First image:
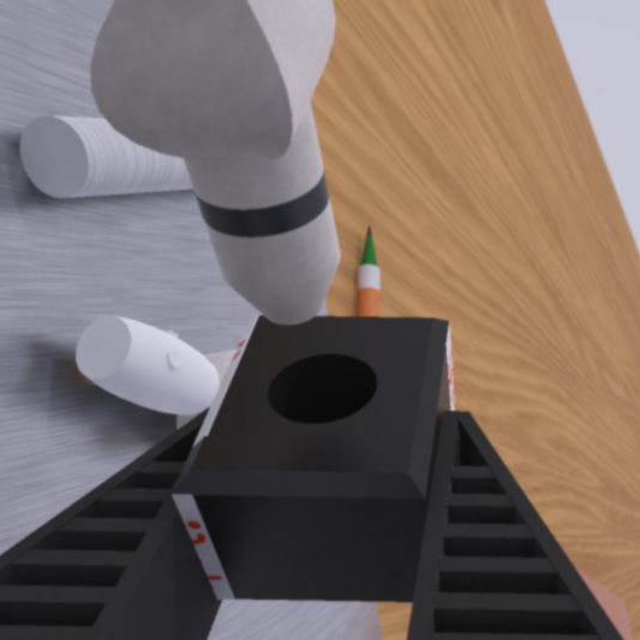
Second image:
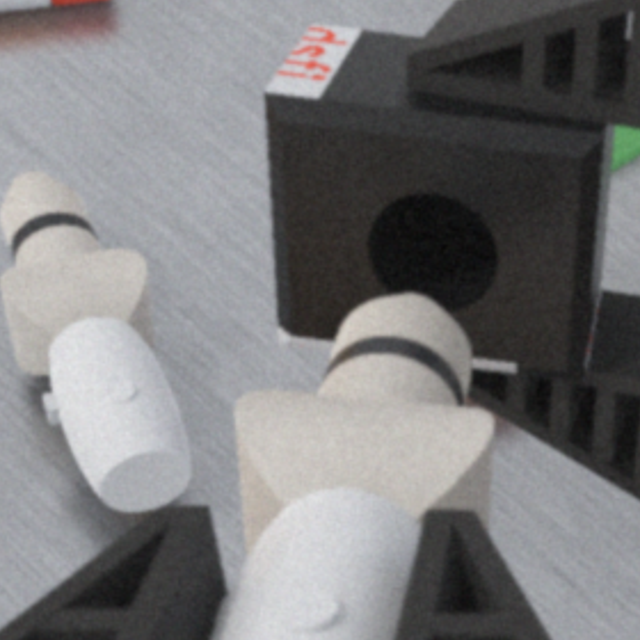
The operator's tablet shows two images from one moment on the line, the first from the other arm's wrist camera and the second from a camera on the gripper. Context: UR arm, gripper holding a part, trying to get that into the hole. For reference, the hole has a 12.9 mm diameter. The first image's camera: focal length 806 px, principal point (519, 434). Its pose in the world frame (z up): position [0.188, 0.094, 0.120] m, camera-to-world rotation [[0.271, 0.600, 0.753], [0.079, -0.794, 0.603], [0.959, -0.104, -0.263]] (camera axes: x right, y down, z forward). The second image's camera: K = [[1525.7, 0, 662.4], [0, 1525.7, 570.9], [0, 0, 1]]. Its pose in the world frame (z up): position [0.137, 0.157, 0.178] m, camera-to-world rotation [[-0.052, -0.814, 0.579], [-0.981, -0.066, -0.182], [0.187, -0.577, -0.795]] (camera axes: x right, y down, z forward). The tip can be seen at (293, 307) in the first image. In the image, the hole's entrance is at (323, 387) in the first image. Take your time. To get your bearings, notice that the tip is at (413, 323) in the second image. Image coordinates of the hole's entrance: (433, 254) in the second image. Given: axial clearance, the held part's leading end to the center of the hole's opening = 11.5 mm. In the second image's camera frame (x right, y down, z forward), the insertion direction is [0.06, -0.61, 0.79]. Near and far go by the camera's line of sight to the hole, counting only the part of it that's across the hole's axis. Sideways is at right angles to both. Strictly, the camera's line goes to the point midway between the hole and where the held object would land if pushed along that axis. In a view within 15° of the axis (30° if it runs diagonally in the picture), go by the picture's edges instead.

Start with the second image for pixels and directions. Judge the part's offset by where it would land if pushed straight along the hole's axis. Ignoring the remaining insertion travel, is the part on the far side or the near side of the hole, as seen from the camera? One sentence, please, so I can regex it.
It is on the far side.
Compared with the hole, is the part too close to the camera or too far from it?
Too far
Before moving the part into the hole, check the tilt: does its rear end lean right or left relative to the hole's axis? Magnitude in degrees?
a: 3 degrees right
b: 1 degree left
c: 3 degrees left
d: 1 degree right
a
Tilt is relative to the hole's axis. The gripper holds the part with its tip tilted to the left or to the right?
The tip is tilted to the left.
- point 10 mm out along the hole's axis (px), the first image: (308, 317)
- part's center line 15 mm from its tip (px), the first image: (260, 180)
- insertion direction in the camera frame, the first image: [0.00, 0.72, 0.69]
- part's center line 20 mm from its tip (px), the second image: (380, 445)
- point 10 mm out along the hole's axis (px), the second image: (414, 303)
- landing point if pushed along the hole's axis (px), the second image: (435, 266)
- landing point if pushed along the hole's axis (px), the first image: (311, 388)
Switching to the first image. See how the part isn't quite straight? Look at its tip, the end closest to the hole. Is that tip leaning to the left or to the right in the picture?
Right
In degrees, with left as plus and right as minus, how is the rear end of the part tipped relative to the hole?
+2°
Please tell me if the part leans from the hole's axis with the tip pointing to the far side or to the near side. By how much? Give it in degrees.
3 degrees to the far side
